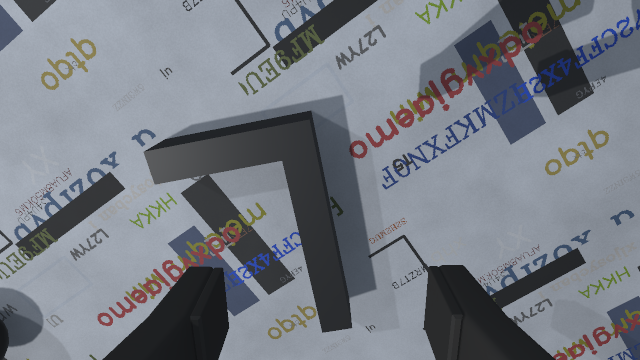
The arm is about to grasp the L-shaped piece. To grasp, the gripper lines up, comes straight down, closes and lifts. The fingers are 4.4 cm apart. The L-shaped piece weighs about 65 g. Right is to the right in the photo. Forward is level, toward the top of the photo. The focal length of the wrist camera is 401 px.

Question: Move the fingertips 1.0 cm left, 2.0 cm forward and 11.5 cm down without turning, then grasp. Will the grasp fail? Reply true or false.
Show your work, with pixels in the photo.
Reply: Open fingertips: [258, 119] and [350, 118]
Their height above the table: 1.0 cm
Way in: a finger hits the L-shaped piece at [250, 141].
Answer: true

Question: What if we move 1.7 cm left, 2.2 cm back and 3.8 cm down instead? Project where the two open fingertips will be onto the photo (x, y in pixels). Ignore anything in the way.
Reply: [206, 285] and [340, 284]
